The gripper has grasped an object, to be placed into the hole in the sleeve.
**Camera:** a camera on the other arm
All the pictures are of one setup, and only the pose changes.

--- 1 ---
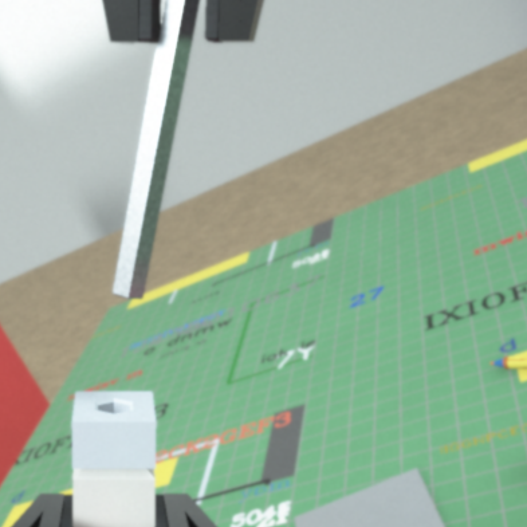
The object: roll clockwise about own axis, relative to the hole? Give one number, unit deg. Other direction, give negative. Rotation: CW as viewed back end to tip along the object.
+0.8
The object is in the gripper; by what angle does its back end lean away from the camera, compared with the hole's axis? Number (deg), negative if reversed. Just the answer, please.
-0.2
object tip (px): (127, 295)
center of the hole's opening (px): (113, 405)
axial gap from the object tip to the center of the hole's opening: 15.3 mm

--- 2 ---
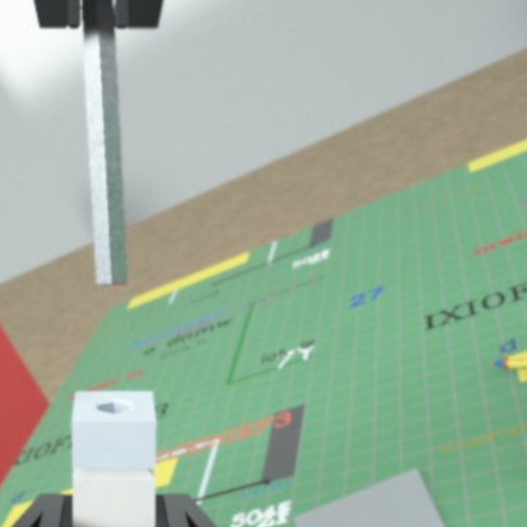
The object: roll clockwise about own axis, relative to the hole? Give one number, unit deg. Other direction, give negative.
+3.0
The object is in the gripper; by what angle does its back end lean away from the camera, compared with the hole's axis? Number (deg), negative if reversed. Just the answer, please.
+6.7
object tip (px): (112, 283)
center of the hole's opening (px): (113, 405)
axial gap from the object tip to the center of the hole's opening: 16.7 mm

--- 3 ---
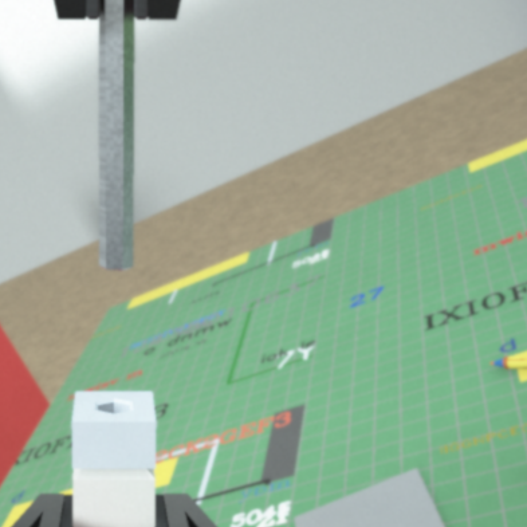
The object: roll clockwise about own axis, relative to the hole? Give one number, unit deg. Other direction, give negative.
-22.4
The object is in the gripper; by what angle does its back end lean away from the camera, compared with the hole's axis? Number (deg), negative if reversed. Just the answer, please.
0.0
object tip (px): (116, 267)
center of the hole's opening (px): (113, 405)
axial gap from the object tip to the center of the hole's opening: 18.0 mm

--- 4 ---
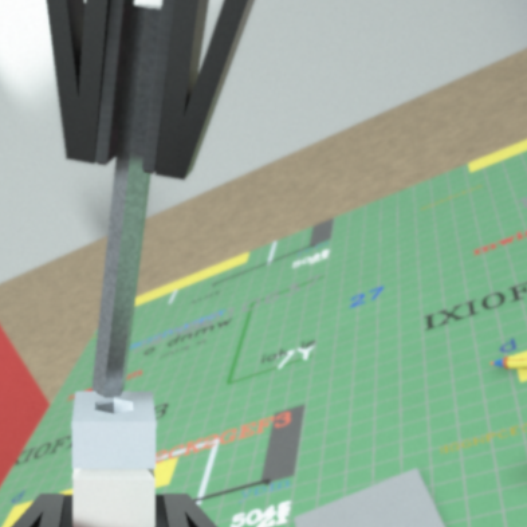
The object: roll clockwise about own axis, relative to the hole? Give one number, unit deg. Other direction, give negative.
+15.5
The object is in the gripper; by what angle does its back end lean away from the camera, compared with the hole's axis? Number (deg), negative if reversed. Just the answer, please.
-10.5
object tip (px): (108, 390)
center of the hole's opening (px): (113, 405)
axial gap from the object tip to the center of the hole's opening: 1.7 mm

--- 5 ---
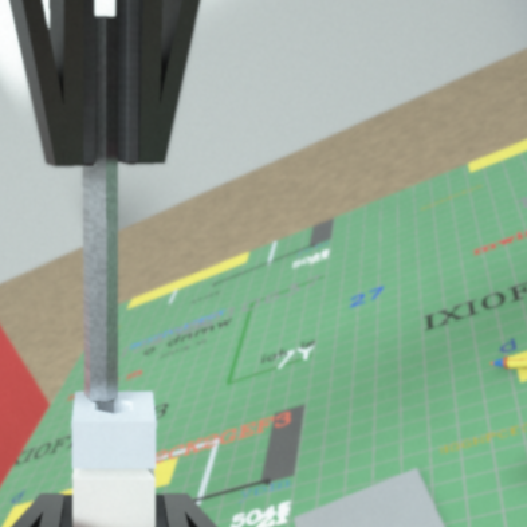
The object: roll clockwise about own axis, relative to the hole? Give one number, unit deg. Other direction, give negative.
-19.4
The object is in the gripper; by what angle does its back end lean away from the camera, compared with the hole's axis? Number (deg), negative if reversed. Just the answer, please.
0.0
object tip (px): (101, 398)
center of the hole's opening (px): (113, 405)
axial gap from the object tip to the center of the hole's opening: 0.2 mm
